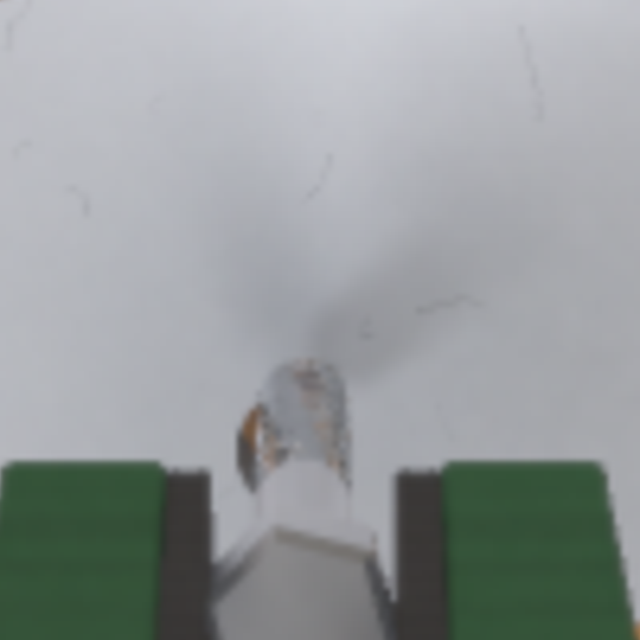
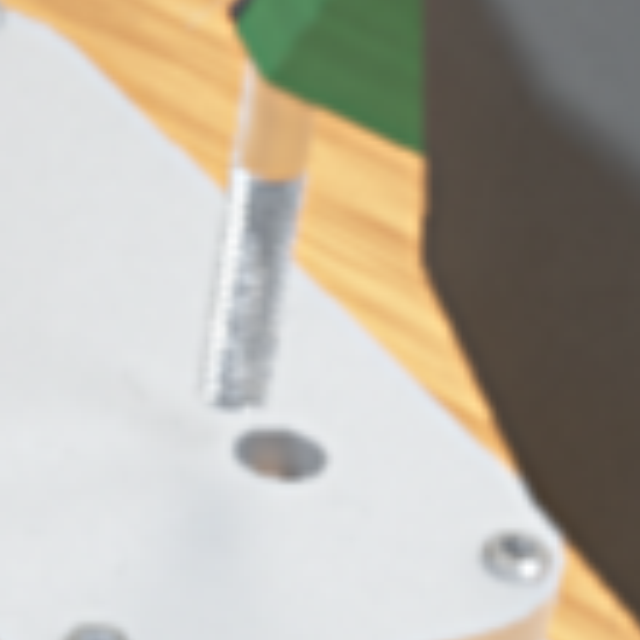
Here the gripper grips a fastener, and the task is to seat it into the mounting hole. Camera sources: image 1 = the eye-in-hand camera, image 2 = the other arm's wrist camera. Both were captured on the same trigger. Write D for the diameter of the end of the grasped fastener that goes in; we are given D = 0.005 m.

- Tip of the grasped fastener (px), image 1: (303, 402)
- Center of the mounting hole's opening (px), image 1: (294, 451)
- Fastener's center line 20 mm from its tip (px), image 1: (302, 524)
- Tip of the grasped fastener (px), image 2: (231, 398)
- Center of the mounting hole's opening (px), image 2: (279, 454)
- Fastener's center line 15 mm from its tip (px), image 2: (263, 203)
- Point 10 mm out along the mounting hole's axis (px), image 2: (301, 330)
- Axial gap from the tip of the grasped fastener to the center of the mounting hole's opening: 4 mm
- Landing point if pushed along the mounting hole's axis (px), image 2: (222, 450)
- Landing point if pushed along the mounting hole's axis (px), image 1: (305, 380)
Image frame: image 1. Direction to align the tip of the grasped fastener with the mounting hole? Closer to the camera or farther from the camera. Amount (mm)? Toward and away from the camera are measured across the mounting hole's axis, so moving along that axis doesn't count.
4 mm farther
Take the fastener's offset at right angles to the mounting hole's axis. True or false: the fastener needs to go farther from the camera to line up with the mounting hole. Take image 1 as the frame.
True
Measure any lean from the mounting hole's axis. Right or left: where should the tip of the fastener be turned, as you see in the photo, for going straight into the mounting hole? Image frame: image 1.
right
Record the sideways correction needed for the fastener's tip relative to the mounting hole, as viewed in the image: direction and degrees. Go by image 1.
Right, 2°
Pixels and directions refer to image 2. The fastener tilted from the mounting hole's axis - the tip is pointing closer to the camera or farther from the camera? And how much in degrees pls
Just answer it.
2° closer
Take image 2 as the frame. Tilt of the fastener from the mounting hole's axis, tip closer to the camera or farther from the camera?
Closer
